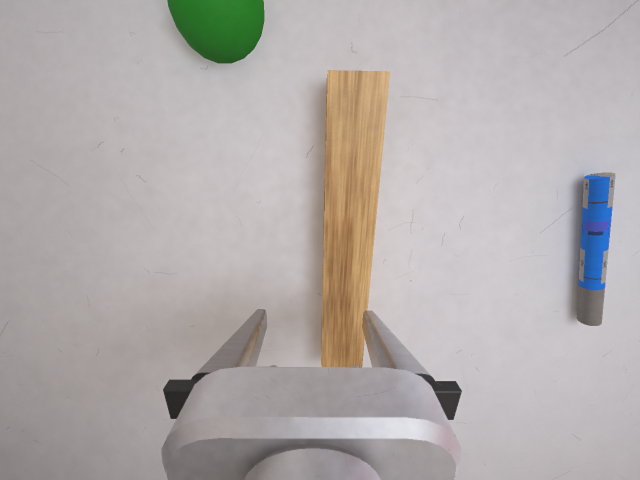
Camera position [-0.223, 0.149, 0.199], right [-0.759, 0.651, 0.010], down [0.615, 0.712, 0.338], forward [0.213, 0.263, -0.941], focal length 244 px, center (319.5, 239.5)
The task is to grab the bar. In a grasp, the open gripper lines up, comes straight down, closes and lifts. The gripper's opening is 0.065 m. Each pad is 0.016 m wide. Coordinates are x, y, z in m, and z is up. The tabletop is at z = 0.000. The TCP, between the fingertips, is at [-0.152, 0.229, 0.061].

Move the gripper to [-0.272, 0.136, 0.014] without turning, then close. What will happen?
It's held firmly, and lifts cleanly.

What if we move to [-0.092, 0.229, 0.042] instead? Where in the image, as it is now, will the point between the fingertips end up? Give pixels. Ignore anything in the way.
[258, 345]

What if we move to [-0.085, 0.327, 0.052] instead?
[331, 425]
